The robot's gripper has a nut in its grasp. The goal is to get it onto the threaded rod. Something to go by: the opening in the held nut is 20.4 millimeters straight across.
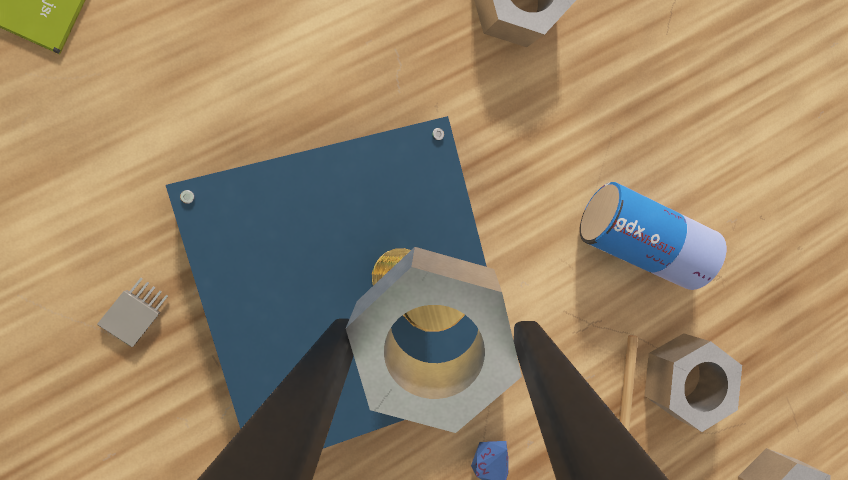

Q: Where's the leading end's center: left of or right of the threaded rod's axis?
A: left
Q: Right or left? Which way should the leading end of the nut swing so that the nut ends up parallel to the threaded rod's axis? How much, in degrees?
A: 14° left
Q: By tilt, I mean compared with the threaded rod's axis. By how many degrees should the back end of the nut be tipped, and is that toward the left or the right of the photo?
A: 14°, toward the right.
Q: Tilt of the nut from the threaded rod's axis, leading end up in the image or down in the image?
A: up
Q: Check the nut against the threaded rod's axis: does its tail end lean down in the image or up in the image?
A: down
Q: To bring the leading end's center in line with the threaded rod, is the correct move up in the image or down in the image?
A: up
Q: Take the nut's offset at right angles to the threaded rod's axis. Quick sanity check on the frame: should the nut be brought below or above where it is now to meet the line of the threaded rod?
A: Above
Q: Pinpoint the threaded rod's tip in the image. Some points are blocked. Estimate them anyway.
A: [436, 295]
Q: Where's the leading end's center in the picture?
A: [434, 322]
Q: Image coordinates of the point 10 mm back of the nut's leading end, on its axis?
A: [434, 339]
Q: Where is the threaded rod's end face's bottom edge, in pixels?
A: [436, 329]
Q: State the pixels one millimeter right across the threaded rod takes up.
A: 3.7
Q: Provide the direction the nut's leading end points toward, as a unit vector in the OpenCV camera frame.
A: [0.02, -0.22, 0.97]
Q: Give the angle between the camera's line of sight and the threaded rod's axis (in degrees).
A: 16
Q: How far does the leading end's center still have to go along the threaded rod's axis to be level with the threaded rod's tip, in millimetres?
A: 19 mm
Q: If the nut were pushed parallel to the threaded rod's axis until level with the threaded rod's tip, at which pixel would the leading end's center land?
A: [417, 309]
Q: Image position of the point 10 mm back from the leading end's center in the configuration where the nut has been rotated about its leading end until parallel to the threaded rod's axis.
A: [445, 330]
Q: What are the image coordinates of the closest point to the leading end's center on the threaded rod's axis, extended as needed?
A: [455, 306]
